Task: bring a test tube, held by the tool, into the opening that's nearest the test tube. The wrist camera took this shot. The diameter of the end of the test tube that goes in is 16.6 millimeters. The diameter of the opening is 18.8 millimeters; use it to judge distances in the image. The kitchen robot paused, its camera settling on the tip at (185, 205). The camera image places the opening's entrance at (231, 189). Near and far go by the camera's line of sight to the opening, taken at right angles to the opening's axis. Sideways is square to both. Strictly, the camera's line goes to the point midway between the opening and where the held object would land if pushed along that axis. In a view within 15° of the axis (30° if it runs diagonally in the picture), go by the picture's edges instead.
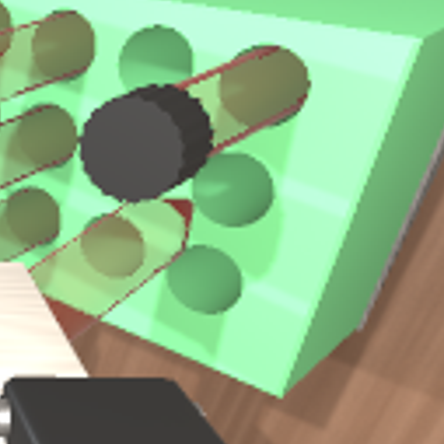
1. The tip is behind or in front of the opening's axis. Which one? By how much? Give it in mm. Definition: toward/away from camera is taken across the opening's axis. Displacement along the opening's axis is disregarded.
1.7 mm behind
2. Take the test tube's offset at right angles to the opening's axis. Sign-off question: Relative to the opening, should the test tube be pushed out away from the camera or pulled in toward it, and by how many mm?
In toward the camera, 1.7 mm
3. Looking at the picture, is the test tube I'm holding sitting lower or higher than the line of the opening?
higher
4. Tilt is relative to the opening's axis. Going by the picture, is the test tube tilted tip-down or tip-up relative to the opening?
tip-up
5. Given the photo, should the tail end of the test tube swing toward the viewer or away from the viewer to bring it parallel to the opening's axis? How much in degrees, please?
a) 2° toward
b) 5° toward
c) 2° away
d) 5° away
b
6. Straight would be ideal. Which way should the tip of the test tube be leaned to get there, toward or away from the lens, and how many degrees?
Away from the lens, 5°
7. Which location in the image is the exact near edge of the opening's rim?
(267, 168)
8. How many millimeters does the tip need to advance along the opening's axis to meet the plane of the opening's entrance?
16.8 mm
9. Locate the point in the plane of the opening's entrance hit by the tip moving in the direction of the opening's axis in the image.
(219, 185)
